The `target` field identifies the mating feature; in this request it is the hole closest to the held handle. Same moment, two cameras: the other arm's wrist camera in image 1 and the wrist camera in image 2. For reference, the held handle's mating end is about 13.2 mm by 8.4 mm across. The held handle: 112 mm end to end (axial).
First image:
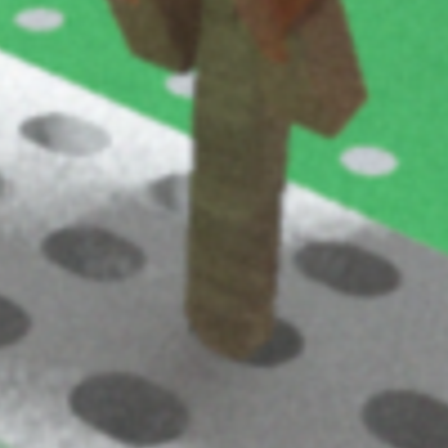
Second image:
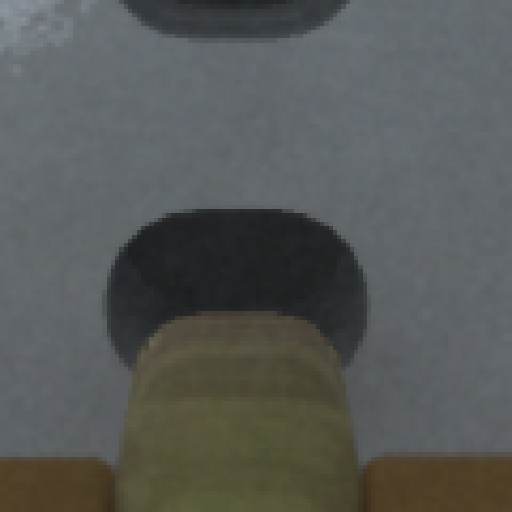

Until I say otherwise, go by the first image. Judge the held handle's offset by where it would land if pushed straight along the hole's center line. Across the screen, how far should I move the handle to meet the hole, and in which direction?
2.5 mm to the right
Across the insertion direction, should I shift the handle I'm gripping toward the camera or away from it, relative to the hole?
I should shift it away from the camera.
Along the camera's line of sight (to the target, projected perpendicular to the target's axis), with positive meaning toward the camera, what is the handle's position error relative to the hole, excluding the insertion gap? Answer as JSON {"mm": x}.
{"mm": 3.3}
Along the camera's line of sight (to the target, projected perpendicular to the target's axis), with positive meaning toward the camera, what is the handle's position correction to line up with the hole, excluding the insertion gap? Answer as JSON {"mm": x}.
{"mm": -3.3}
